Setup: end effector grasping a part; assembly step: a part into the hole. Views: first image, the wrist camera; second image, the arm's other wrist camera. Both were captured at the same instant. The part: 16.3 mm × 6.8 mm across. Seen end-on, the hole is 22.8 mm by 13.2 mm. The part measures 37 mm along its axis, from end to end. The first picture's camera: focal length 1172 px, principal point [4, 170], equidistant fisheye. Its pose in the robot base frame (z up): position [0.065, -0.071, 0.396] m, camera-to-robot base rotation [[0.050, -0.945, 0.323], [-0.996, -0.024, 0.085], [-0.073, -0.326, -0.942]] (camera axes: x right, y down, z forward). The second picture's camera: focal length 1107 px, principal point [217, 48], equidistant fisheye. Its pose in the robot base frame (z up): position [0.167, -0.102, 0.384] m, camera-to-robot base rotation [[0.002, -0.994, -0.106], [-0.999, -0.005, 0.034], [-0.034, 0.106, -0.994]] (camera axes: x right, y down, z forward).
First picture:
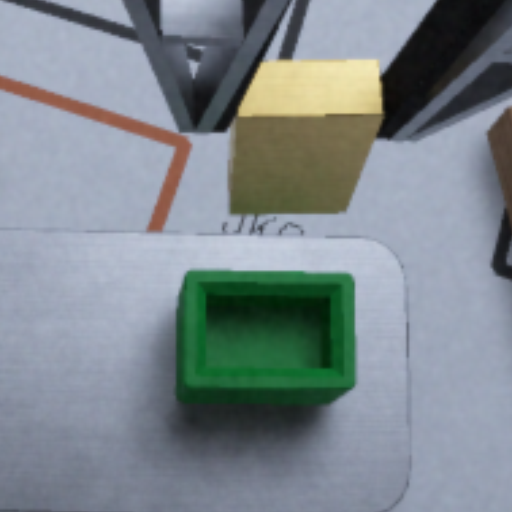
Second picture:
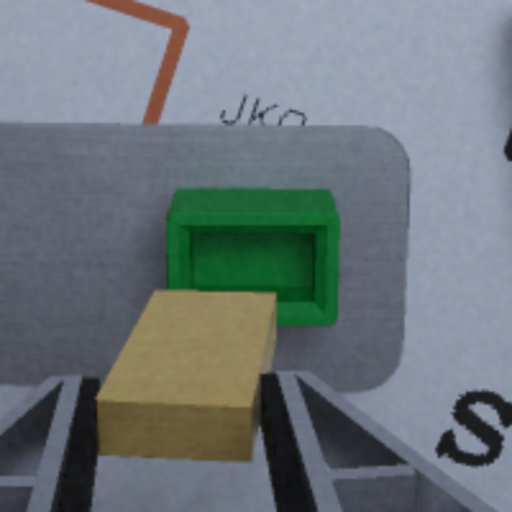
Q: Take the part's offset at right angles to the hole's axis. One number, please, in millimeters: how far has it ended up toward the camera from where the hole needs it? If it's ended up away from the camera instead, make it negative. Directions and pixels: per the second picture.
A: +9.3 mm
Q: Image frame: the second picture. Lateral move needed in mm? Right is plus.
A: 5.3 mm
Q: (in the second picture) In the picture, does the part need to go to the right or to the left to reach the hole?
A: It needs to go to the right.
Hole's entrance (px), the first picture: [270, 329]
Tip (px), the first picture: [286, 191]
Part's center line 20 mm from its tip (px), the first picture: [297, 140]
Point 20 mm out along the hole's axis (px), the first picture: [288, 305]
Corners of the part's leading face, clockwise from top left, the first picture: [227, 169], [342, 167], [345, 213], [228, 215]
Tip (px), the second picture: [215, 314]
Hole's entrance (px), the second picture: [252, 271]
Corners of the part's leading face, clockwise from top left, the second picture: [155, 289], [276, 292], [276, 339], [156, 335]
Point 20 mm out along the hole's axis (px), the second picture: [252, 307]
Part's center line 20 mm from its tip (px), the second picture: [195, 371]
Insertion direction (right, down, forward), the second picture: [0.03, -0.11, 0.99]
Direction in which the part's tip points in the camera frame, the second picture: [0.12, -0.11, 0.99]
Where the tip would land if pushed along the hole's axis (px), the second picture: [225, 220]
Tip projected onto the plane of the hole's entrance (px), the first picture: [243, 277]
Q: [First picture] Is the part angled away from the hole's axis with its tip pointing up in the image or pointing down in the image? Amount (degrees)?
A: 0 degrees
